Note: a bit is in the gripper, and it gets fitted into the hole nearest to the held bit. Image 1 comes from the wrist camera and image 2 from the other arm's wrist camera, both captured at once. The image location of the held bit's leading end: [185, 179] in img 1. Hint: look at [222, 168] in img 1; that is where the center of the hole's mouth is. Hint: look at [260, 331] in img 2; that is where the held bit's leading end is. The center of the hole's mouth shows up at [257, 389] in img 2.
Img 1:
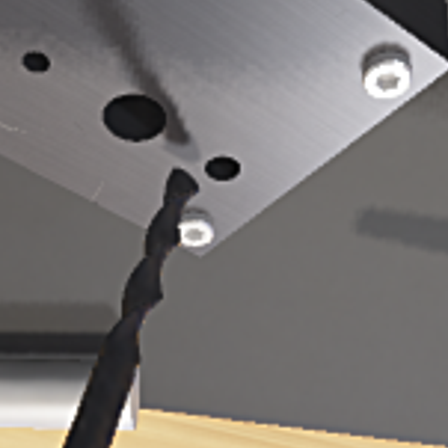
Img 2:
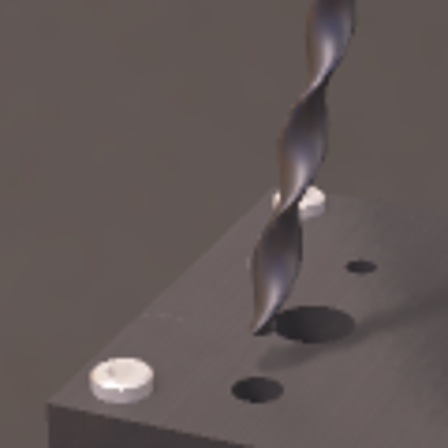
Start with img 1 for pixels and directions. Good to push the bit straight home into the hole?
Not yet. Tilt the bit's back end 9 deg right and 17 deg farther from the camera, pivoting on its leading end. Shift the bit 5.1 mm right and 1.6 mm farther from the camera. Then guide it straight in.
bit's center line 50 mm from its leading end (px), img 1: [92, 432]
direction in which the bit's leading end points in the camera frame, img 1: [0.23, -0.71, 0.67]
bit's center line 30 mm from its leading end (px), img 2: [327, 35]
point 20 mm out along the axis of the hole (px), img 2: [252, 197]
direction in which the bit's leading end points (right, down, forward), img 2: [-0.21, 0.97, 0.10]
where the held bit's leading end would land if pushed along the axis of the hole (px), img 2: [261, 364]
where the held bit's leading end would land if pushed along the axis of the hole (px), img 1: [187, 159]
